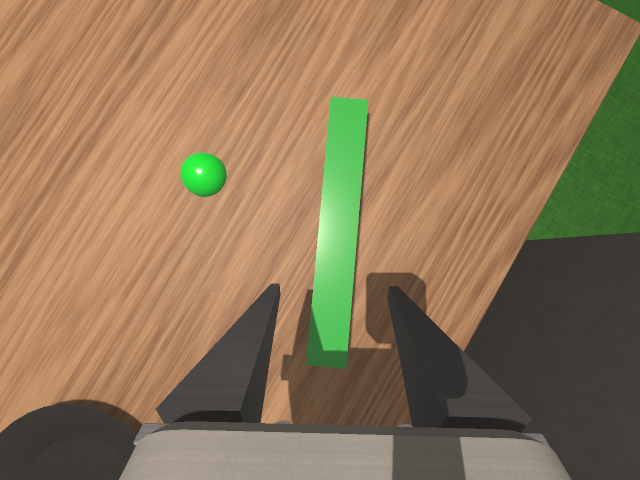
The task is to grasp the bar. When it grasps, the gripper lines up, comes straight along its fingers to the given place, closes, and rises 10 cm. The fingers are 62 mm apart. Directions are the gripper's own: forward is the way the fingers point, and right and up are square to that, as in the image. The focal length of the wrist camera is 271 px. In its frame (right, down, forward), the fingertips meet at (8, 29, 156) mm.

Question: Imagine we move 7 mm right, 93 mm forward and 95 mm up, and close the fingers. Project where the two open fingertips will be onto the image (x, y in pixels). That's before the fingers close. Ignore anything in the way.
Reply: (300, 90) and (391, 91)

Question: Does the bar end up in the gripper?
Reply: No.

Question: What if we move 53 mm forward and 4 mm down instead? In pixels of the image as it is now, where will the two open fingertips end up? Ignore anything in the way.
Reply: (290, 245) and (373, 246)

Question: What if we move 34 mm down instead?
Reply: (283, 328) and (380, 330)

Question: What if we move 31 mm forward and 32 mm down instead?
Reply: (288, 293) and (373, 295)

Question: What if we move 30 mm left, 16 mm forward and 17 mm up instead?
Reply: (231, 248) and (335, 250)

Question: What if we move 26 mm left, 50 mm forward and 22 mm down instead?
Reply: (258, 265) and (338, 267)

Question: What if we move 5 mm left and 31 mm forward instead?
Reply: (279, 257) and (372, 259)

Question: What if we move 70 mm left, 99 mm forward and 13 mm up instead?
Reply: (214, 197) and (286, 198)

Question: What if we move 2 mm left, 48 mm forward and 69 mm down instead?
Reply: (291, 311) and (363, 312)
